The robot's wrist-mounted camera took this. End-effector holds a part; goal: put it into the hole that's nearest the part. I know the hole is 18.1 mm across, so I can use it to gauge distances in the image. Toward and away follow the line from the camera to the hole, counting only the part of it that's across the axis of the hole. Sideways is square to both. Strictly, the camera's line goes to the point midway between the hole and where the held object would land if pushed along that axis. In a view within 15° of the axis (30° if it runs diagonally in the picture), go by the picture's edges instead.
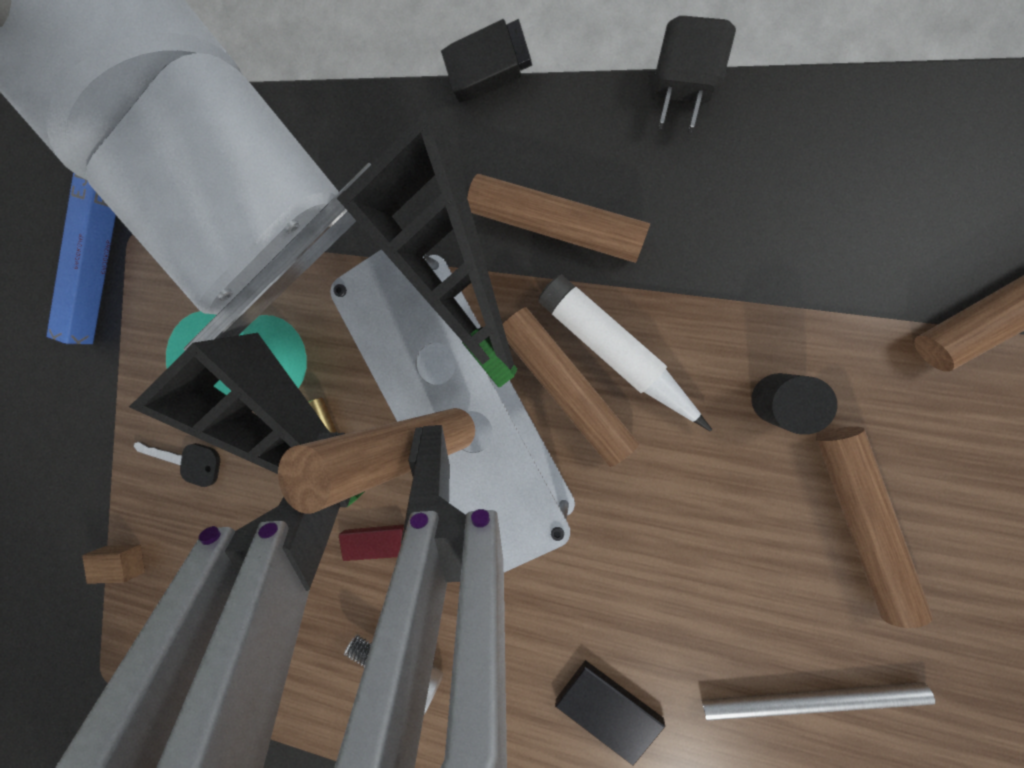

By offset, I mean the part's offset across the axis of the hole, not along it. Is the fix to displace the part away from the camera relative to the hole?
No

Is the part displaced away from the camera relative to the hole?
Yes

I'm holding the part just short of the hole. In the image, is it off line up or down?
up

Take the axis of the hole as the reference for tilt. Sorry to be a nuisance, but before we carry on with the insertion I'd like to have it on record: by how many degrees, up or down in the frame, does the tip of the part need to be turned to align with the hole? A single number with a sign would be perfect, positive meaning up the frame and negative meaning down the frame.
+5°

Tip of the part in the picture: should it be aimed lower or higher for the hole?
higher

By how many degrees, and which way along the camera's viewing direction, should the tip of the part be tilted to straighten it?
9° away from the camera

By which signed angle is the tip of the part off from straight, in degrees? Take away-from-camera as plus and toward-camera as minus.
-9°
